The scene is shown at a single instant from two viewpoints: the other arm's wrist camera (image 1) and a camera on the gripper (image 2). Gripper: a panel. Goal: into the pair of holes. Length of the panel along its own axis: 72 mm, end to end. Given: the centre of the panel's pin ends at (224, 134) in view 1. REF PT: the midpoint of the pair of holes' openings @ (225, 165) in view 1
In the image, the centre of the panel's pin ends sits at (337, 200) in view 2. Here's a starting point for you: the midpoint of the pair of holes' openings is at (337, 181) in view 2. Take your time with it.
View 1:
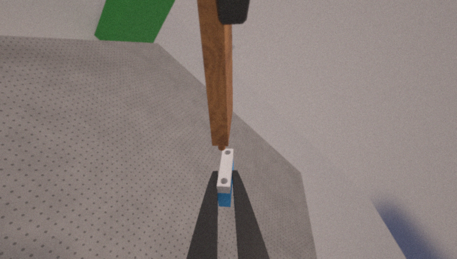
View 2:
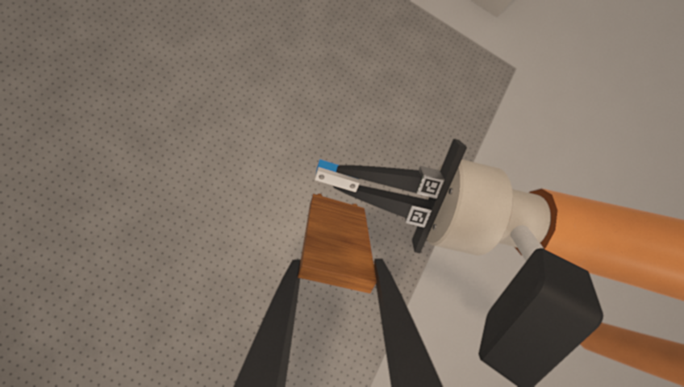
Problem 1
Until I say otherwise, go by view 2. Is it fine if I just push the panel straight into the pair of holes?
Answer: Yes. It's lined up and straight, so guide it straight in.

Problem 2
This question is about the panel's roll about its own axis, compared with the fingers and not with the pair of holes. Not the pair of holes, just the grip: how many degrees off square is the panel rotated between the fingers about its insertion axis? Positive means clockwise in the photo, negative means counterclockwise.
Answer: 19°

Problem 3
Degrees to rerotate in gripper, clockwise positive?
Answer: -19°

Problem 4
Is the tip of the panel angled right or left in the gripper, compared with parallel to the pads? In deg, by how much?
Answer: 0 deg
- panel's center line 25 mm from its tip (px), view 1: (222, 97)
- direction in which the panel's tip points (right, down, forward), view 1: [0.01, 0.80, 0.60]
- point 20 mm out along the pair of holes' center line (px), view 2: (337, 194)
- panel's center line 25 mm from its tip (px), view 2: (337, 221)
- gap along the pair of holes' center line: 28.3 mm
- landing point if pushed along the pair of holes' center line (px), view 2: (337, 181)
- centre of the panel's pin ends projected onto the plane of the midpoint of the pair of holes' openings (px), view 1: (225, 165)
